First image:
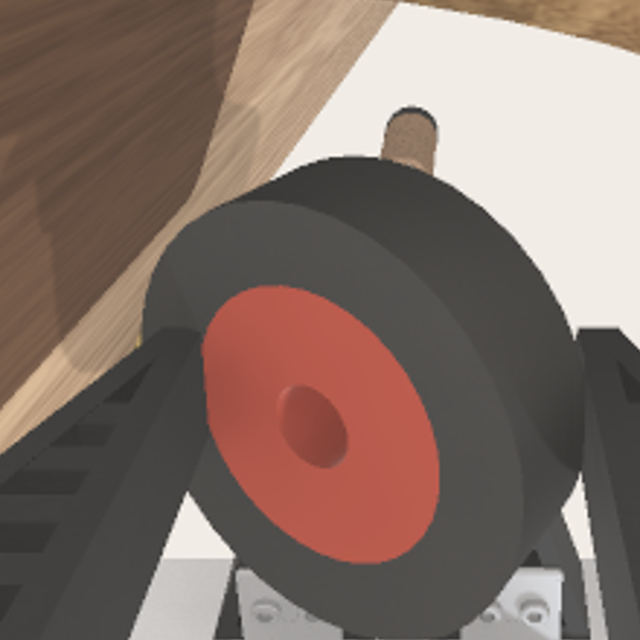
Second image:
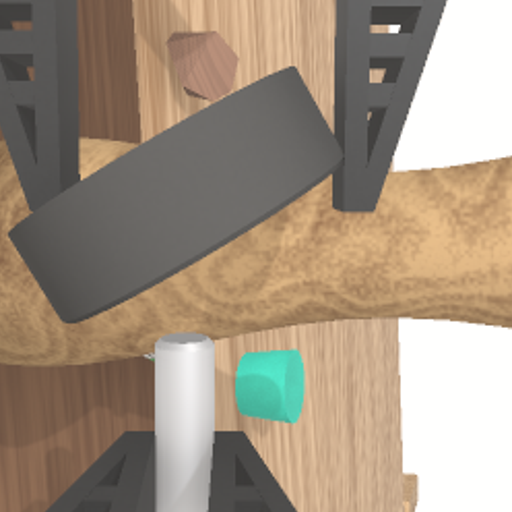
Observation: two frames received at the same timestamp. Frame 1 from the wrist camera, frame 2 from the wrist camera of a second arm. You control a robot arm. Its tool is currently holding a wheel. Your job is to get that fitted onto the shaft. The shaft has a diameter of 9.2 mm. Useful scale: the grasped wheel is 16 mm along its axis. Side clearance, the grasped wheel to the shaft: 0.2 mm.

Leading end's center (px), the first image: (395, 357)
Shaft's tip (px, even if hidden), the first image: (380, 320)
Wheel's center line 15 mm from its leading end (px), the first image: (315, 423)
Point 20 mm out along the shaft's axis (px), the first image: (365, 407)
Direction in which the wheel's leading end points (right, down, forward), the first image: [0.51, -0.25, 0.82]
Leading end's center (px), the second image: (205, 239)
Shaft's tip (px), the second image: (184, 338)
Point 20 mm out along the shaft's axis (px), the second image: (183, 207)
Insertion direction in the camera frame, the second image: [-0.01, 0.99, 0.11]
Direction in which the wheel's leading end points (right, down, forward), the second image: [0.50, 0.86, 0.12]
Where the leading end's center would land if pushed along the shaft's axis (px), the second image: (206, 333)
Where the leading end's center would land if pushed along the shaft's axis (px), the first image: (403, 298)
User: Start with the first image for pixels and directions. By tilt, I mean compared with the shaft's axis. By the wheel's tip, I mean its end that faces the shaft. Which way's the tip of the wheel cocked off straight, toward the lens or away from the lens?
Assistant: Toward
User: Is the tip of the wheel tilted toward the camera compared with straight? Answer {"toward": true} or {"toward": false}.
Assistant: {"toward": true}
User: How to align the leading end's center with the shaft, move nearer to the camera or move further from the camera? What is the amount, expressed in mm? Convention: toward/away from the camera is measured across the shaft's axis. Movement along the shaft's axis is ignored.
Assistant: Further, 3.8 mm
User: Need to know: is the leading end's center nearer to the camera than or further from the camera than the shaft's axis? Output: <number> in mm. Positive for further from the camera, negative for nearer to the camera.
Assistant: -3.8
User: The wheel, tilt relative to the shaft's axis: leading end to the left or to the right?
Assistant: Right
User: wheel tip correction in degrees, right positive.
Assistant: -30
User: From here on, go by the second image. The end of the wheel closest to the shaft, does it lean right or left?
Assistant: It leans right.
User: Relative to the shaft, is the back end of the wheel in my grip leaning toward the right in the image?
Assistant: No
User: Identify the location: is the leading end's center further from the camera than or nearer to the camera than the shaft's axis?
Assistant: Further
